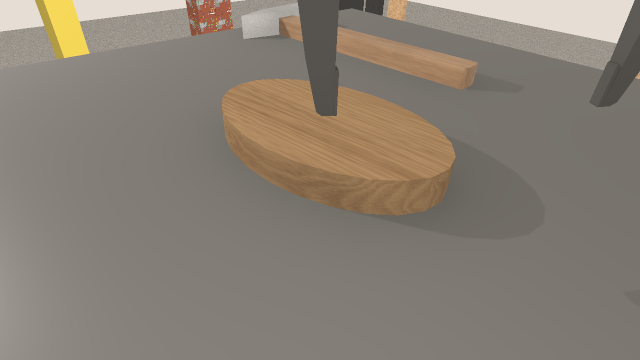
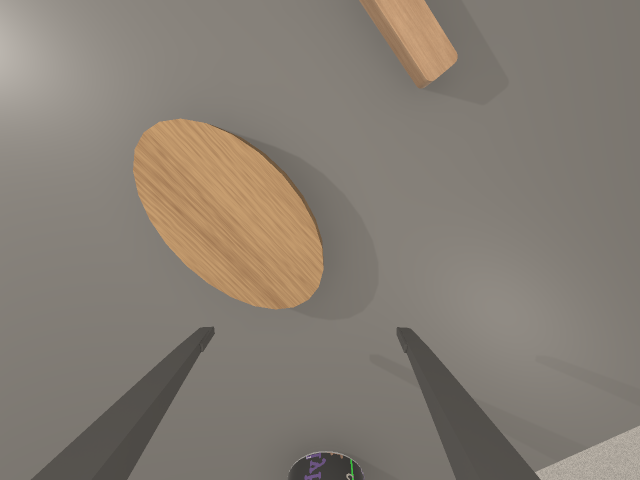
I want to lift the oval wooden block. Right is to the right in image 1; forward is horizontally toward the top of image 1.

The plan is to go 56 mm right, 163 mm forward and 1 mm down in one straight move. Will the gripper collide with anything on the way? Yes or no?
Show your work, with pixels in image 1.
Path of the gripper's tip: (469, 109) to (474, 15)
Height above the table: 47 mm to 46 mm
Nothing is in the way.
Answer: No
